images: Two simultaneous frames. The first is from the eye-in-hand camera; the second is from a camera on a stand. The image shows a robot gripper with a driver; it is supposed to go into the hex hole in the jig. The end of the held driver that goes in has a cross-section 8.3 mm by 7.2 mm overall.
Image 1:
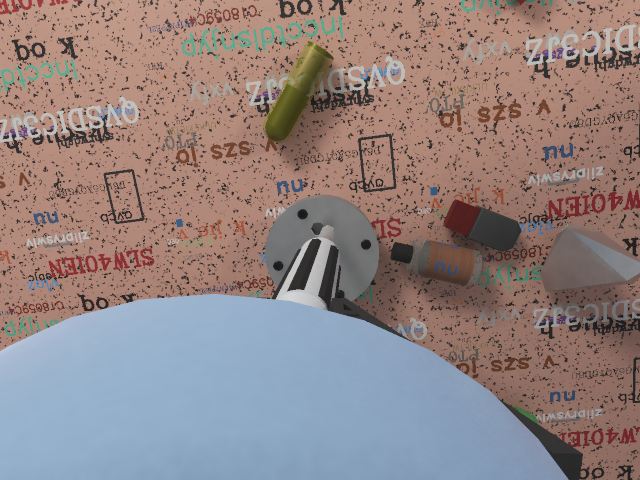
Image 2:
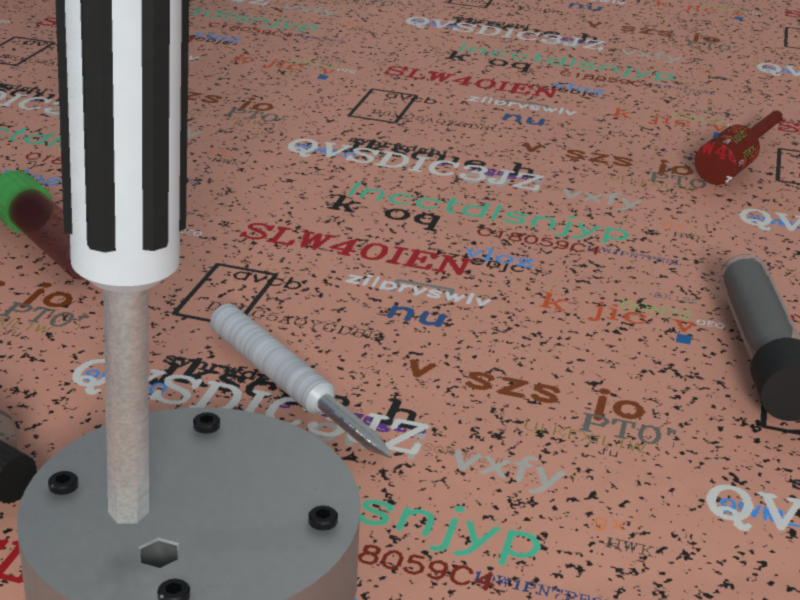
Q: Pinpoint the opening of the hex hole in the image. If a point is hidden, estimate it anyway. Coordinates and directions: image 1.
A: (317, 229)
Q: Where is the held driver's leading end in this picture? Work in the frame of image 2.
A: (128, 514)
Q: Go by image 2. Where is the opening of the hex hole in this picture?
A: (159, 552)
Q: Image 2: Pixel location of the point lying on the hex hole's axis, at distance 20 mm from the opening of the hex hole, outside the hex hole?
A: (154, 475)
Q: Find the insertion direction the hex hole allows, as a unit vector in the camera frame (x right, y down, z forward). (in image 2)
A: [-0.05, 0.87, 0.49]
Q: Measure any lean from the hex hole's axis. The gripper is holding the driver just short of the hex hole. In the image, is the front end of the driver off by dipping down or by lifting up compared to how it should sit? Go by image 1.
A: up
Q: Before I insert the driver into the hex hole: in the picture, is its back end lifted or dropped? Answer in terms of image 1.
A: Dropped
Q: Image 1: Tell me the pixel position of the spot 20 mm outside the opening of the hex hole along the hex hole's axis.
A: (316, 235)
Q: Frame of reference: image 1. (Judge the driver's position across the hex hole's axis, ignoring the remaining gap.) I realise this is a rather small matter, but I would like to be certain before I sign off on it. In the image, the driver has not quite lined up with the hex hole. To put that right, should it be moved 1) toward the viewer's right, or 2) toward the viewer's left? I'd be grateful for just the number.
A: 2
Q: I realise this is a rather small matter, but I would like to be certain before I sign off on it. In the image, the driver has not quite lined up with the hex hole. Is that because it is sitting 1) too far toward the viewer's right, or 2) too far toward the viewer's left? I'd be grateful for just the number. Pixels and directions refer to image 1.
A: 1
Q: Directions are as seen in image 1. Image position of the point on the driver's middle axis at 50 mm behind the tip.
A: (321, 252)
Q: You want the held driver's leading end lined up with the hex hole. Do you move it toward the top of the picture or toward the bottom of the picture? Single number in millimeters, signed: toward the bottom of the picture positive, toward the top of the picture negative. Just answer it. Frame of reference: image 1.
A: 0.3
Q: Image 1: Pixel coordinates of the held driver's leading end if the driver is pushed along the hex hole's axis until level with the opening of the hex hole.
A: (328, 228)
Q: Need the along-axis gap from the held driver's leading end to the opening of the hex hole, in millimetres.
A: 8.0 mm
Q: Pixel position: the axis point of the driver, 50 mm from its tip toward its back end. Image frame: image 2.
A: (126, 304)
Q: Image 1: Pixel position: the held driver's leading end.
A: (328, 231)
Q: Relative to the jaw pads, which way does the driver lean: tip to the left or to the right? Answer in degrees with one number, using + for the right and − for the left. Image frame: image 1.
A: 3.6
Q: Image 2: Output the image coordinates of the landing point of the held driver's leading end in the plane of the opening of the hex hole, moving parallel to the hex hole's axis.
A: (130, 543)
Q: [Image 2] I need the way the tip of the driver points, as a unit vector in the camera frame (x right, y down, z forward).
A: [-0.09, 0.87, 0.48]
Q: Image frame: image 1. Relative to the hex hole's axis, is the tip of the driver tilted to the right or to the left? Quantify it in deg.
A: Right, 2.1°
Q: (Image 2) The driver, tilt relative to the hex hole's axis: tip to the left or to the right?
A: Left
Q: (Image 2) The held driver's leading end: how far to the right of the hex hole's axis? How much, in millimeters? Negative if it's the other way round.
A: -5.7
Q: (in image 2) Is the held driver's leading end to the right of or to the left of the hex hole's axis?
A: Left
